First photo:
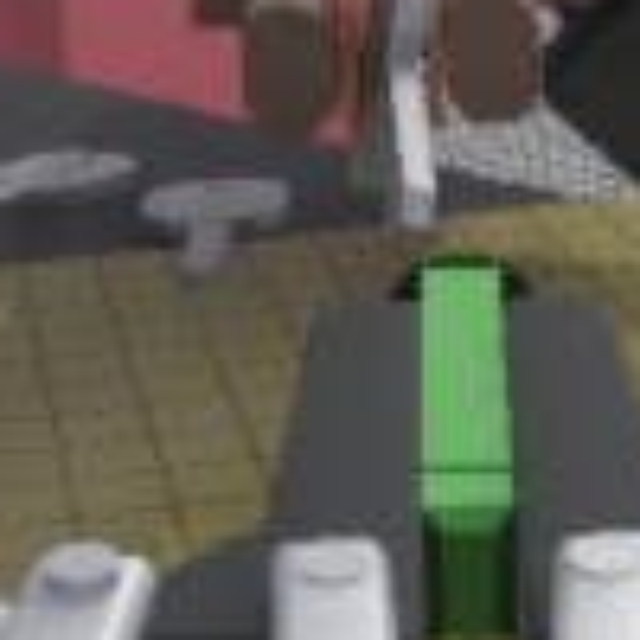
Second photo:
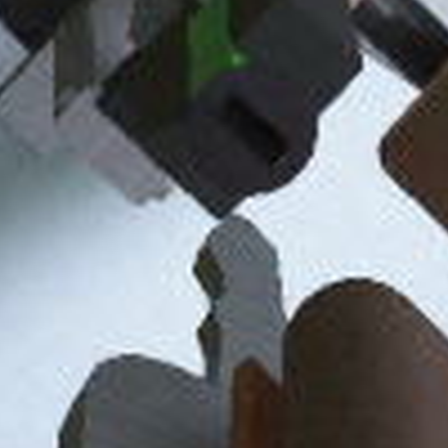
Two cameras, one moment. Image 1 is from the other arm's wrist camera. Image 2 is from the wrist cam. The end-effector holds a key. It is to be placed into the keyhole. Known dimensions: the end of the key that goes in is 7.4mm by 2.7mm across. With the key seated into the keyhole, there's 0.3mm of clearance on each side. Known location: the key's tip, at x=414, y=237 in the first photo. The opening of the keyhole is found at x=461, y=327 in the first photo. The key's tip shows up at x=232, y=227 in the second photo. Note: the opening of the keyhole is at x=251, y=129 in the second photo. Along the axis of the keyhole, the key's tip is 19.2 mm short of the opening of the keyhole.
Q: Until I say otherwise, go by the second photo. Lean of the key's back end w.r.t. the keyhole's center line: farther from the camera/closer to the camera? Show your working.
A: Tip at x=232, y=227
20 mm back along its center line: x=241, y=336
If it were straight, that would be at x=240, y=315
The difference has a component of 21.9 px farther from the camera
At about 12.58 px/mm, that's 21.9 / 12.58 = 1.7 mm
Its back end leans asin(1.7 / 20) = 5° that way, so its tip points closer to the camera
Final answer: Farther
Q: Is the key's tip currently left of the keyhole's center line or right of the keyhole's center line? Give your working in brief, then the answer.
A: Tip at x=232, y=227, keyhole at x=251, y=129
Gap along the axis ≈ 19.2 mm
Pushed straight in, it lands at x=226, y=161
Its miss has a component of 28.2 px left
Scale that way ≈ 10.01 px/mm
Offset = 28.2 / 10.01 = 2.8 mm
Final answer: Left
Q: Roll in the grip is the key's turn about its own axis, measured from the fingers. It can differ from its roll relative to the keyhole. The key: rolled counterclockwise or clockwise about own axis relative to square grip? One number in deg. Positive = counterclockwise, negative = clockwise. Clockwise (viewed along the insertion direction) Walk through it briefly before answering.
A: Across its tip, its midline runs from x=222, y=221 to x=243, y=233
Square in the fingers, that would run from x=224, y=219 to x=241, y=236
So it's rolled about 14° counterclockwise
Final answer: 14
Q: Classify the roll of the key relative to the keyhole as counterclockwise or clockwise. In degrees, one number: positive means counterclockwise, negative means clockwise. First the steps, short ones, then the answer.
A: Across its tip, its midline runs from x=222, y=221 to x=243, y=233
Matched to the keyhole, that would run from x=223, y=219 to x=241, y=235
So it's rolled about 12° counterclockwise
Final answer: 12
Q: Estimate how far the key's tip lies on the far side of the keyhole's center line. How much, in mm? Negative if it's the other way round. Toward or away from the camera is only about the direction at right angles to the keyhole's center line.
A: 2.8
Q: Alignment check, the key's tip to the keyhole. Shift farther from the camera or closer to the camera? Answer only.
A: Closer
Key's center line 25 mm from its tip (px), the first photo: x=400, y=130
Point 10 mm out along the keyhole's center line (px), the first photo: x=459, y=279
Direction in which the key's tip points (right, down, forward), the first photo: [0.10, 0.33, -0.94]
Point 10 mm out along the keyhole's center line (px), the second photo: x=255, y=160
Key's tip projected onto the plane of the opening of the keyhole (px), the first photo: x=412, y=324
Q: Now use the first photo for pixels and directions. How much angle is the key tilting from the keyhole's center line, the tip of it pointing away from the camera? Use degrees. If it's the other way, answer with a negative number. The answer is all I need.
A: 3
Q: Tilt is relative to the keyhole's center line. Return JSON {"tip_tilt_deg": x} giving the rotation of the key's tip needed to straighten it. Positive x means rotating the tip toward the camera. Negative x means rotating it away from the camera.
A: {"tip_tilt_deg": 3}
